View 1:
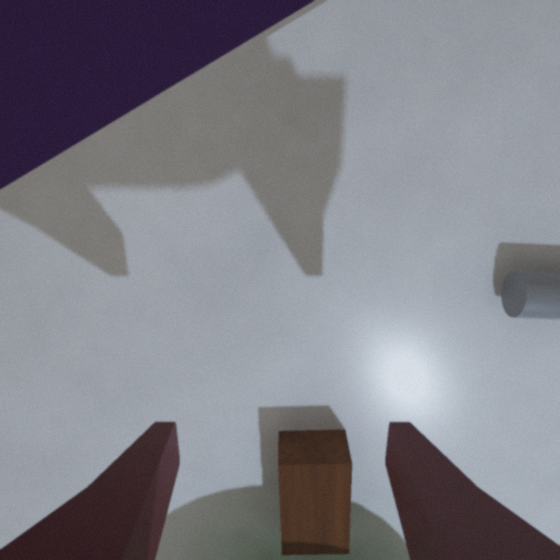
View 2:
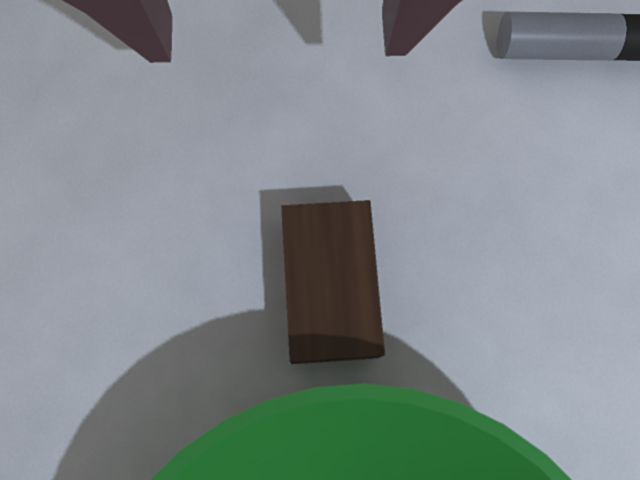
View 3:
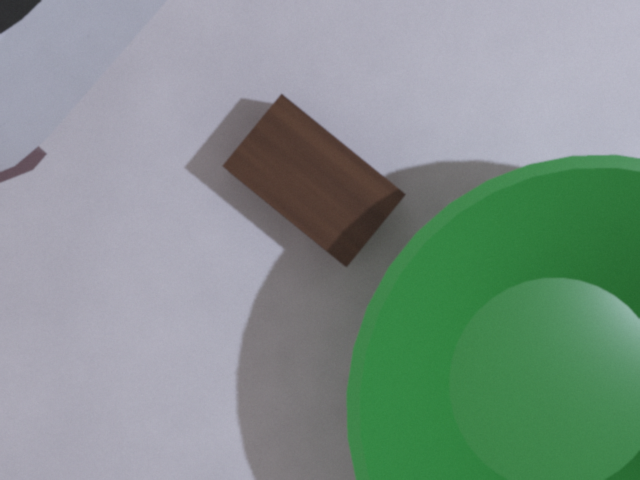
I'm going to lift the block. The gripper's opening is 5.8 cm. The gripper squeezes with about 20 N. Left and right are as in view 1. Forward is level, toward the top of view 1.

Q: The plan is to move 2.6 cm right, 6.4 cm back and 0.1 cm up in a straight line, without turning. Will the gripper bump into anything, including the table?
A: No.
